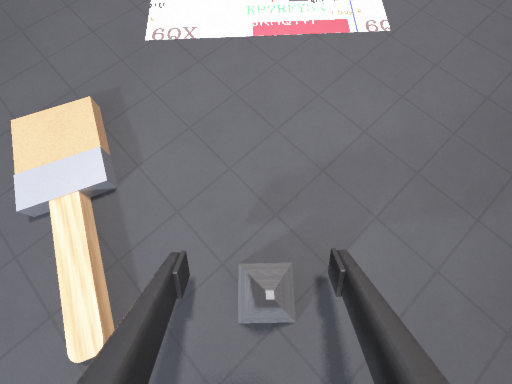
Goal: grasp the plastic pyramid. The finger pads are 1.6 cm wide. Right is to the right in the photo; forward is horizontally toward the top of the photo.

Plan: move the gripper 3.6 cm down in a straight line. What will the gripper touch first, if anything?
The table
